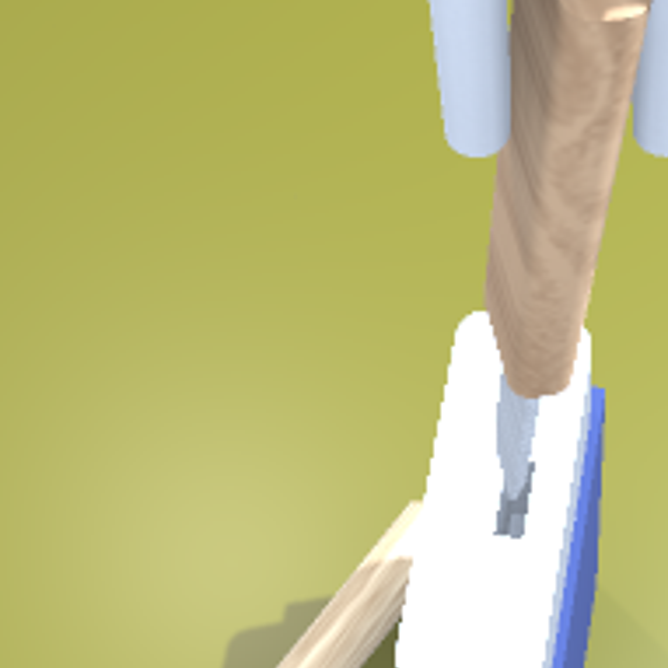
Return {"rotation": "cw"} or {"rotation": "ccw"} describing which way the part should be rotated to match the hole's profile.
{"rotation": "cw"}
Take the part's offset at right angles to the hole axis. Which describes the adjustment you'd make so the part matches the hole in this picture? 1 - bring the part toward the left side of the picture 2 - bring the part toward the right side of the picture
2
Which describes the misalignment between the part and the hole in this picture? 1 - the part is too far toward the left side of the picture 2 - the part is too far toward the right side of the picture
1
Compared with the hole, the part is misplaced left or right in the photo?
Left
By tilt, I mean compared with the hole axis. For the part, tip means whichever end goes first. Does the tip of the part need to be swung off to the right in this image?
Yes.
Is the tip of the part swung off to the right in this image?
No.
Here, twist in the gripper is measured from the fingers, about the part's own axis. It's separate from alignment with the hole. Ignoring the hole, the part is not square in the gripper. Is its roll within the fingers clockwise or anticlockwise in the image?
Anticlockwise
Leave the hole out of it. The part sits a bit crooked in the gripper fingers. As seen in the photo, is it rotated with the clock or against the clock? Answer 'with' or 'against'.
against
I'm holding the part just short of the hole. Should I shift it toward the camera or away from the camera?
I should shift it away from the camera.
